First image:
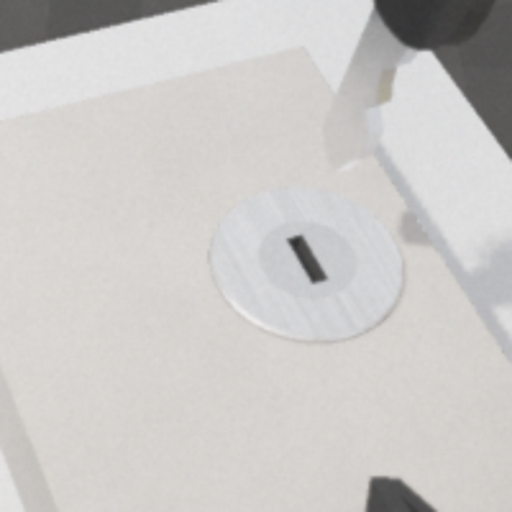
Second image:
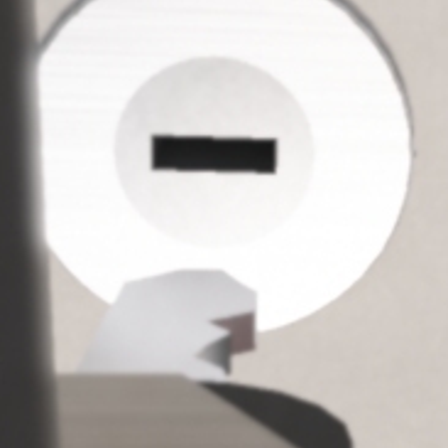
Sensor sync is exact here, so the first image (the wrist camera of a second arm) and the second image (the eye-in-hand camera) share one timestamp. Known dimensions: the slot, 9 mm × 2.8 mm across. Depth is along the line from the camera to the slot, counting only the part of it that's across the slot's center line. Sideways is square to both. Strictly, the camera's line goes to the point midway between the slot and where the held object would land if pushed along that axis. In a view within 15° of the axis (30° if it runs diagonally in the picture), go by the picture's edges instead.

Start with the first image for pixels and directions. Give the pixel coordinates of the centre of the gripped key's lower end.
[337, 163]
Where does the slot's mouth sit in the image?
[307, 259]
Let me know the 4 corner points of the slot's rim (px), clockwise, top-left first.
[285, 238], [302, 234], [329, 280], [312, 284]
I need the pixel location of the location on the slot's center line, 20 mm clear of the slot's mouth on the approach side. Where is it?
[336, 167]
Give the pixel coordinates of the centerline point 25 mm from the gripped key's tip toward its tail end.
[406, 10]
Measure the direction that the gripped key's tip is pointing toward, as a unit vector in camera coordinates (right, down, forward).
[-0.12, 0.58, 0.81]
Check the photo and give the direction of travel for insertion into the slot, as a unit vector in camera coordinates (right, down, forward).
[-0.01, 0.53, 0.85]
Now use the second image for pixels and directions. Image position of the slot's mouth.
[214, 154]
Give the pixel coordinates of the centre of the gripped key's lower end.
[201, 285]
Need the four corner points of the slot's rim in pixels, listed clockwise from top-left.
[151, 133], [277, 137], [277, 174], [151, 170]
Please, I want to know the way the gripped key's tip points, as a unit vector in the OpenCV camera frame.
[0.01, -0.17, 0.99]
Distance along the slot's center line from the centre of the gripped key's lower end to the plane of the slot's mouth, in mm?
22.1 mm
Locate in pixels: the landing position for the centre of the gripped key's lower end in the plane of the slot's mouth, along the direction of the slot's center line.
[228, 165]
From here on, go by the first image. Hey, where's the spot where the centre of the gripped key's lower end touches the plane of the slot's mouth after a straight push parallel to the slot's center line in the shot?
[305, 265]
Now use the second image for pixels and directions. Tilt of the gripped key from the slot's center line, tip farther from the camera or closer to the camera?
Farther
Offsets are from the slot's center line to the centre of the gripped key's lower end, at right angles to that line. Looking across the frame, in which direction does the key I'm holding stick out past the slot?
To the right.
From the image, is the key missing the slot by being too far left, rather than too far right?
No
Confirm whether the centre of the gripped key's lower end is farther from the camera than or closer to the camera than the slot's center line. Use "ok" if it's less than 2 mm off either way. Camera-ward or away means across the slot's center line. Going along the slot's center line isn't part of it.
ok
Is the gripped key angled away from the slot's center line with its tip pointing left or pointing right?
Right
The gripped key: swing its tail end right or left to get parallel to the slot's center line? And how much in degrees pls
Right, 2°
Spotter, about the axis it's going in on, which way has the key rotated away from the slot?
Counterclockwise
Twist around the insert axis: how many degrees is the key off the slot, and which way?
2°, counterclockwise
